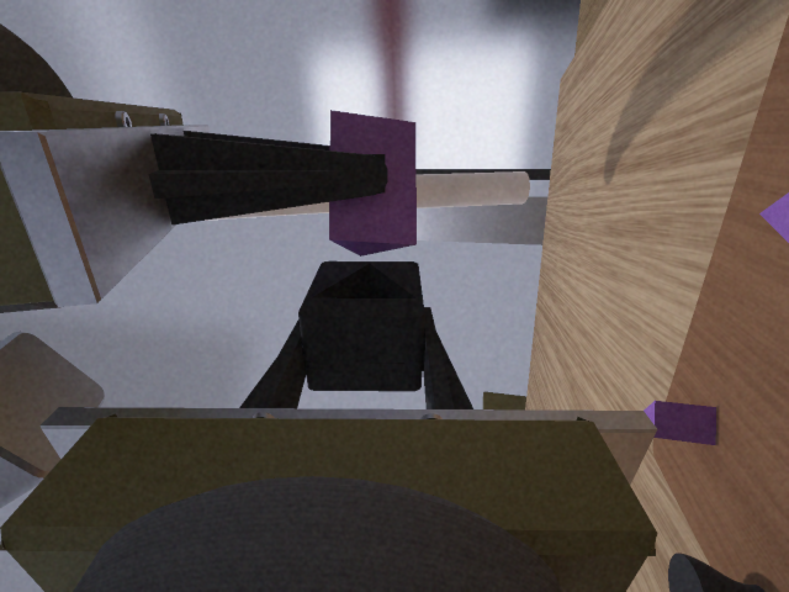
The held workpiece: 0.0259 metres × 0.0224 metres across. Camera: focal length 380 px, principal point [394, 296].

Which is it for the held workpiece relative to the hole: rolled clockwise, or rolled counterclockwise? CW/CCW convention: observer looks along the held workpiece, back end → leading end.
Counterclockwise

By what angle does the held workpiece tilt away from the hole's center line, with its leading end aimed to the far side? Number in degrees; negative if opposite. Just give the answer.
-32

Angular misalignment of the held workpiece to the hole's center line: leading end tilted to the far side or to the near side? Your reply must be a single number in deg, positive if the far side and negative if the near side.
-32

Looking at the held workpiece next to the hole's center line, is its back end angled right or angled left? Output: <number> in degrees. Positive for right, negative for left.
2

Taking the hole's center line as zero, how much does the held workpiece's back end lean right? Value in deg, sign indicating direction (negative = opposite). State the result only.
2
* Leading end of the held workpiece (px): [369, 247]
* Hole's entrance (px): [366, 285]
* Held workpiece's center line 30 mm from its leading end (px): [369, 153]
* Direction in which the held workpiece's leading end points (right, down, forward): [0.00, 1.00, -0.08]
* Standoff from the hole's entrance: 13 mm
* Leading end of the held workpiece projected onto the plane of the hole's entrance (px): [370, 285]
